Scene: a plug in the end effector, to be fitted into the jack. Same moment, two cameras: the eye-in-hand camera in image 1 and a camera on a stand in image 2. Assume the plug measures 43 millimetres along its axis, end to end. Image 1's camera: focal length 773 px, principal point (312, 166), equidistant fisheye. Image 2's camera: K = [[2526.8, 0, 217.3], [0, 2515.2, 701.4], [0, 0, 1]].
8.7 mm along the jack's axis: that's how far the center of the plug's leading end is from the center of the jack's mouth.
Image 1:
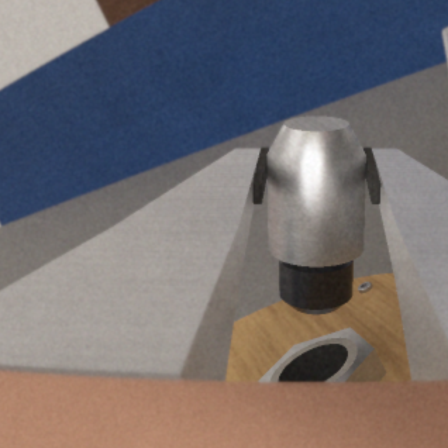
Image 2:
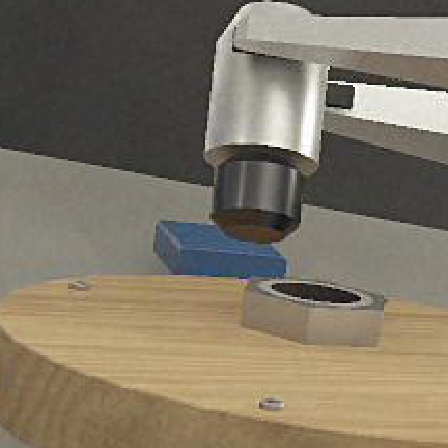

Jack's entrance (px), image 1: (312, 367)
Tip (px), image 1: (316, 302)
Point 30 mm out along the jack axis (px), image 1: (251, 254)
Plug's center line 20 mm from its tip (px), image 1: (316, 222)
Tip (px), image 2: (253, 234)
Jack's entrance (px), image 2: (315, 292)
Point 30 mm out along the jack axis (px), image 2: (339, 131)
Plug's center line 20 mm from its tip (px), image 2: (264, 131)
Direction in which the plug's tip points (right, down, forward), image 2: [-0.10, 0.99, -0.09]
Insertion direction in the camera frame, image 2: [-0.13, 0.93, 0.34]
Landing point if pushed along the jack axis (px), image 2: (247, 280)
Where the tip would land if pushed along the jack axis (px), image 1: (331, 332)
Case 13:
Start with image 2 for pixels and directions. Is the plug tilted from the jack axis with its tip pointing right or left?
Right
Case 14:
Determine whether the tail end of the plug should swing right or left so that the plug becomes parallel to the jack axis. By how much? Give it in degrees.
Right, 2 degrees
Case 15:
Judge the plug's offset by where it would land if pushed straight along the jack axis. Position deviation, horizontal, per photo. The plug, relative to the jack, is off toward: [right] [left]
Left
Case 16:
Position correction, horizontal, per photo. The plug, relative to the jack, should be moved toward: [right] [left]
Right
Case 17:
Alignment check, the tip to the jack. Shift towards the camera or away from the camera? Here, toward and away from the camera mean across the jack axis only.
Towards
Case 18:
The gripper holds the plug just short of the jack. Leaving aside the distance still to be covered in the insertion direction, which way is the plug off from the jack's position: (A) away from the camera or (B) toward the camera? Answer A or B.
A
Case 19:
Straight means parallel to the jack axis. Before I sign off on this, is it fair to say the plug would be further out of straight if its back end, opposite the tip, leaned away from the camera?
Yes
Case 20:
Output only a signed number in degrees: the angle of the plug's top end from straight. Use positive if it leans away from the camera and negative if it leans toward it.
25
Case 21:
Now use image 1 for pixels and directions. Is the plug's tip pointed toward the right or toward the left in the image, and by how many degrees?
Toward the left, 24°
